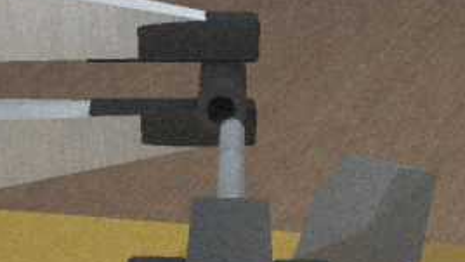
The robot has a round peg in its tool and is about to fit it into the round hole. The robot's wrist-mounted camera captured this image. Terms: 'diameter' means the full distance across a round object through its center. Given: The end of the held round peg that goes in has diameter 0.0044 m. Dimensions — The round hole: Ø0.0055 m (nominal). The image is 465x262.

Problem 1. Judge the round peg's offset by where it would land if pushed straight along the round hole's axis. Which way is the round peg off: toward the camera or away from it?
Away from the camera, 1.7 mm.
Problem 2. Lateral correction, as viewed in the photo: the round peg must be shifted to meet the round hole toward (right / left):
Left
